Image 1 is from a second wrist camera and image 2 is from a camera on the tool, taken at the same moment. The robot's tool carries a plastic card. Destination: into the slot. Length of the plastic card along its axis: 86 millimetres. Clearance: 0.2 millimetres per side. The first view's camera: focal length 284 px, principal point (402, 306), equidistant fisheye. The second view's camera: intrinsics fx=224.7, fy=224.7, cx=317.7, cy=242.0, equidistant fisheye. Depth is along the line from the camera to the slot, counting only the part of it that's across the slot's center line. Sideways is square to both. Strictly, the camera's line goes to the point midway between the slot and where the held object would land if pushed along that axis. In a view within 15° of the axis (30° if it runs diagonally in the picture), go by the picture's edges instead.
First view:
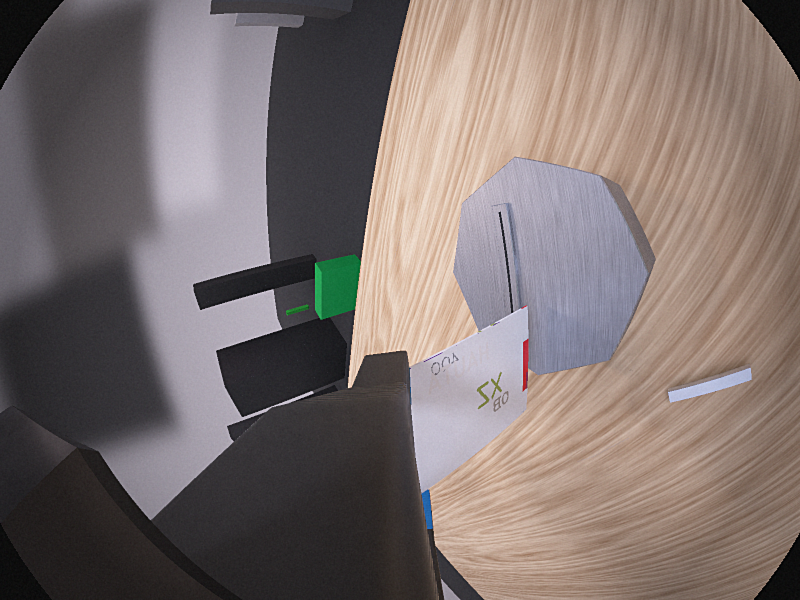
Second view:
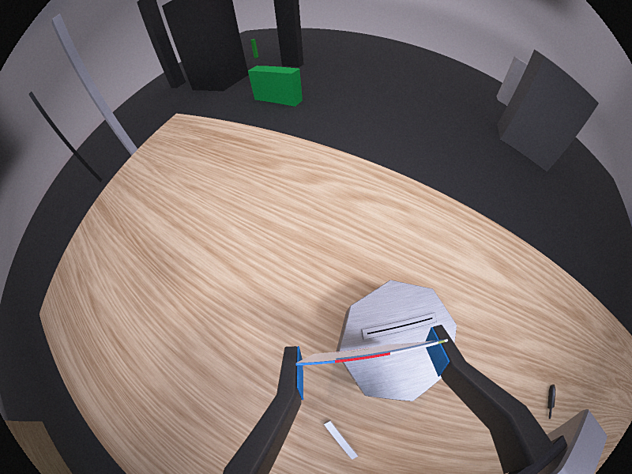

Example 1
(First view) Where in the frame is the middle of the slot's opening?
(508, 272)
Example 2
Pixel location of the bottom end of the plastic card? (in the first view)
(527, 362)
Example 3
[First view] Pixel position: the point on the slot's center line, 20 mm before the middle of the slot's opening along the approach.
(481, 281)
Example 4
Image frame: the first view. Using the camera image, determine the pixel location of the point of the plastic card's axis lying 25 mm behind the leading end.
(494, 388)
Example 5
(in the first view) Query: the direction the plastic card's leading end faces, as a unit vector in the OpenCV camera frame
[0.81, -0.29, 0.52]
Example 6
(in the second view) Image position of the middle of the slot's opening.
(401, 326)
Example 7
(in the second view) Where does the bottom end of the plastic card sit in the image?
(352, 350)
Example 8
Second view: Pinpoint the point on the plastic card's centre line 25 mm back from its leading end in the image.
(356, 351)
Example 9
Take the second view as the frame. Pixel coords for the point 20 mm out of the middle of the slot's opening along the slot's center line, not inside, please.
(411, 323)
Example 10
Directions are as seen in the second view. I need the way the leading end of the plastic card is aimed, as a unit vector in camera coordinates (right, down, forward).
[0.05, 0.44, 0.90]
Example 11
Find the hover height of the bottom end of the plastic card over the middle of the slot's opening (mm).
4.6
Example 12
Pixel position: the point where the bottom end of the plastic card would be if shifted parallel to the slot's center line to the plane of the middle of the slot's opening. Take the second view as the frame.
(351, 350)
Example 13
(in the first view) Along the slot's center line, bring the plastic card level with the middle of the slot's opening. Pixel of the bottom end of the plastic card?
(532, 358)
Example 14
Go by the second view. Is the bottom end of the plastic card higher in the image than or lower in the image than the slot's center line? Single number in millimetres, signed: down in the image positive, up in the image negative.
15.4
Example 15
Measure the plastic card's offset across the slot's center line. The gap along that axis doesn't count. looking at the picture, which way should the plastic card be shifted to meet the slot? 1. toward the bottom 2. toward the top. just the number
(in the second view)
2
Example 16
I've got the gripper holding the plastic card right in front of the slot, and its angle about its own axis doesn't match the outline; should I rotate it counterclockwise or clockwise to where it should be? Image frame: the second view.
Rotate it 3° counterclockwise.
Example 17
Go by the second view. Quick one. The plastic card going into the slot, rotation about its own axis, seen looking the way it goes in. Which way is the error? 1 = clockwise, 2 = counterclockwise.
1
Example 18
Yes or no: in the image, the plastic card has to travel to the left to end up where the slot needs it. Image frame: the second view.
No
